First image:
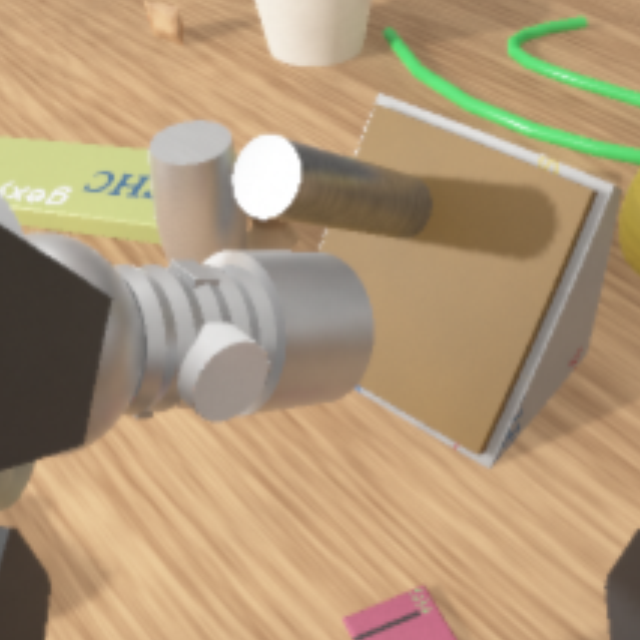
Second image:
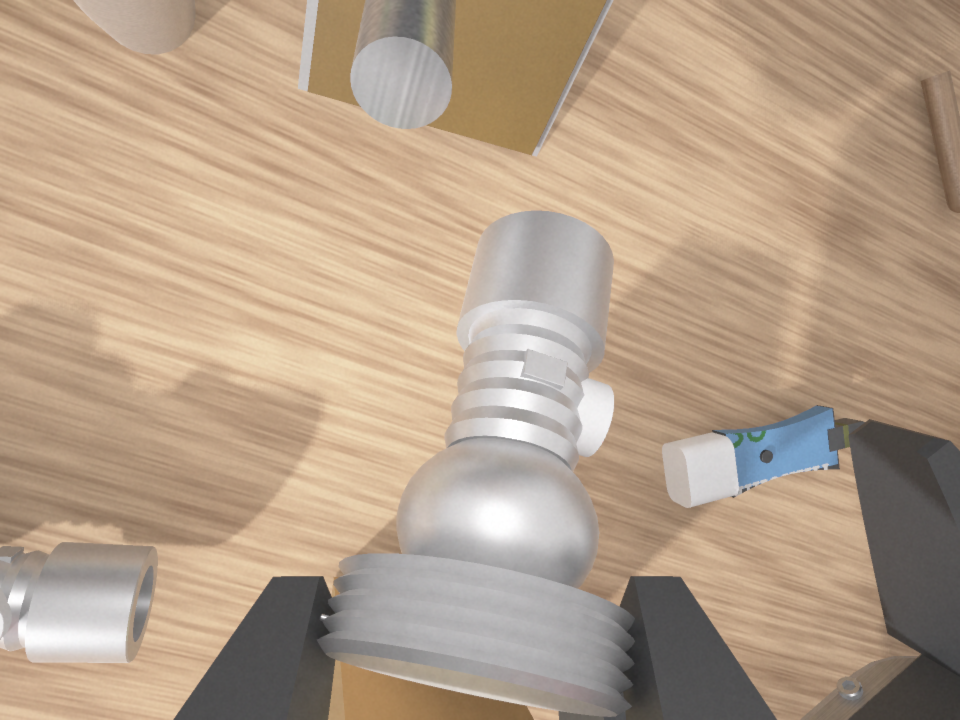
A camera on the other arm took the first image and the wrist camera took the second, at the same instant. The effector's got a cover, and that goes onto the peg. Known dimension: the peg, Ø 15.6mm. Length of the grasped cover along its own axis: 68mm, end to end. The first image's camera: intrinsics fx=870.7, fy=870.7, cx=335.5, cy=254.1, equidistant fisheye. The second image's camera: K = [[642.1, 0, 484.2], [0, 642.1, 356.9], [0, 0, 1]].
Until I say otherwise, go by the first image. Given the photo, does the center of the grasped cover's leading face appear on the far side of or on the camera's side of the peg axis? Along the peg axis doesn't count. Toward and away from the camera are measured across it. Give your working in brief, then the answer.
The first image: leading end at (318, 327), peg at (265, 175)
The second image: leading end at (544, 258), peg at (401, 85)
Let g be the gap along the axis, d the offset away from the first image's camera, and s the offset downward in the first image
s ≈ 24.9 mm
In the first image it looks -13.4 mm out along the axis: 0.62 g + 0.78 d - 0.1 s = -13.4
In the second image it looks 28.4 mm across the axis (right is positive): -0.98 d + 0.19 s = 28.4
Solving: g = 12.8 mm, d = -24.2 mm
Final answer: Camera's side
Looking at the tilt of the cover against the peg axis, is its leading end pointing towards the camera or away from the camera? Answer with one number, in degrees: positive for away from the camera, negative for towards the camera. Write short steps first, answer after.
Leading end at (318, 327)
30 mm back along its center line: (163, 337)
If it were straight, that would be at (191, 329)
The difference has a component of 29.8 px away from the camera
At about 5.47 px/mm, that's 29.8 / 5.47 = 5.4 mm
Its rear end leans asin(5.4 / 30) = 10° that way, so its leading end points towards the camera
Final answer: -10
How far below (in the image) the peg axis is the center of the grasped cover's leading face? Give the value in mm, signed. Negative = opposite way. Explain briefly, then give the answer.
Leading end at (318, 327), peg at (265, 175)
Gap along the axis ≈ 12.3 mm
Pushed straight on, it lands at (358, 326)
Its miss has a component of 139.5 px down in the image
Scale that way ≈ 5.6 px/mm
Offset = 139.5 / 5.6 = 24.9 mm
Final answer: 24.9
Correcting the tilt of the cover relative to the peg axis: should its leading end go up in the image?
No
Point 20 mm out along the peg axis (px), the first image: (193, 160)
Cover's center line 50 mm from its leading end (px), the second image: (495, 538)
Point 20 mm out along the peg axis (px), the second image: (390, 171)
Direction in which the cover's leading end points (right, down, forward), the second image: [0.18, -0.84, 0.50]
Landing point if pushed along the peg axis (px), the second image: (541, 209)
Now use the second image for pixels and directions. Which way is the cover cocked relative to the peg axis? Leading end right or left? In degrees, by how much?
Right, 10°
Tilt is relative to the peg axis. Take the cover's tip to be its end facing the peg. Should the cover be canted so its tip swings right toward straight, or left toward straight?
Left
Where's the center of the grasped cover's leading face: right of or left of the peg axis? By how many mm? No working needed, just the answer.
Right, 23.8 mm
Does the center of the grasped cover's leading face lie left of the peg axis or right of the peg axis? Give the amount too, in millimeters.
Right, 23.8 mm
